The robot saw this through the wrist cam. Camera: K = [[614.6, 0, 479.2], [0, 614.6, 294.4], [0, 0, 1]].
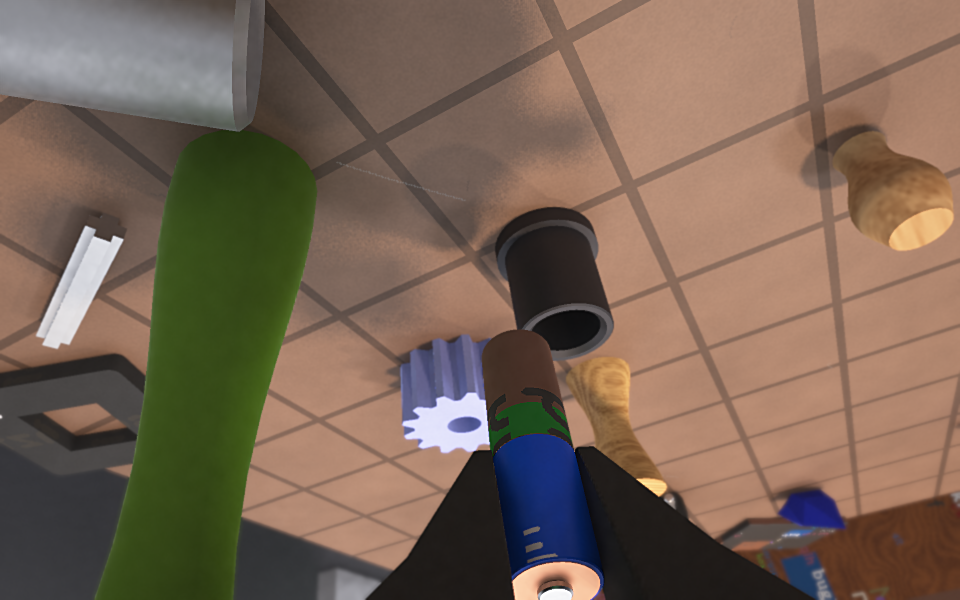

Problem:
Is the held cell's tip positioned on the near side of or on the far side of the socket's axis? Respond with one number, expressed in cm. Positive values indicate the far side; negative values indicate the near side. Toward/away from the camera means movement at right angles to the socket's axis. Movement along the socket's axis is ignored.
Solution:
-1.42
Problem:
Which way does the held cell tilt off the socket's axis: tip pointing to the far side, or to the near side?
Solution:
far side
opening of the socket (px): (566, 334)
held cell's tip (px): (515, 355)
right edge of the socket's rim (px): (601, 327)
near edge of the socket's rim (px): (563, 314)
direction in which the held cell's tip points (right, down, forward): [-0.06, -0.57, 0.82]
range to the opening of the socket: 14.6 cm
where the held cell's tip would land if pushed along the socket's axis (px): (507, 309)
